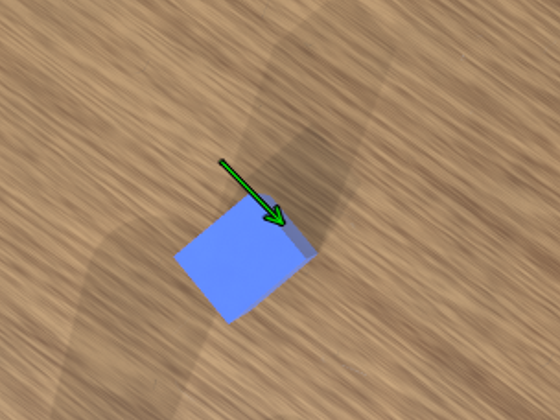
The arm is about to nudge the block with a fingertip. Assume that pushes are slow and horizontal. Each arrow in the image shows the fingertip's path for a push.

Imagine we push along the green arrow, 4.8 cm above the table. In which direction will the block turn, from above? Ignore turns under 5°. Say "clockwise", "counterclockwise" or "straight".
clockwise
